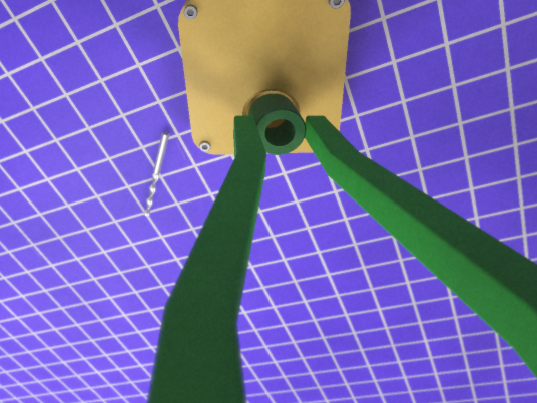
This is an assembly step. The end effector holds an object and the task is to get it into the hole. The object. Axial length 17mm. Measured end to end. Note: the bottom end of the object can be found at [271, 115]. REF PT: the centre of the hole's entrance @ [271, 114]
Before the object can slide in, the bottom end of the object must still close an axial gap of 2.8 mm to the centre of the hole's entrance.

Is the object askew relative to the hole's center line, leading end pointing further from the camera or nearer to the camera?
further
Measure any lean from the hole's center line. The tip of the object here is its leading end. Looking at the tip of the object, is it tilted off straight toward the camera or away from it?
Away
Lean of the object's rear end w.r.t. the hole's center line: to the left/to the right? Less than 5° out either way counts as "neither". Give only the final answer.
right
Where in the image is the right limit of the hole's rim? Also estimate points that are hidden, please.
[295, 110]
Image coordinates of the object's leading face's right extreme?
[295, 110]
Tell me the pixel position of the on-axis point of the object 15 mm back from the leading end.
[279, 131]
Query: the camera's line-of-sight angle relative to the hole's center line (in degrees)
30.9°
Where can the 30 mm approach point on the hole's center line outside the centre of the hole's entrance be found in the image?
[277, 157]
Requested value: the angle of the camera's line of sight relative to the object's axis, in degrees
25.8°
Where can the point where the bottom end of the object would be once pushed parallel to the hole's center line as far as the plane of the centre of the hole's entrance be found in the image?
[271, 112]
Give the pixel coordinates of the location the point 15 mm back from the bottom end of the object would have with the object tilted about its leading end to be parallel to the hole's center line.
[274, 135]
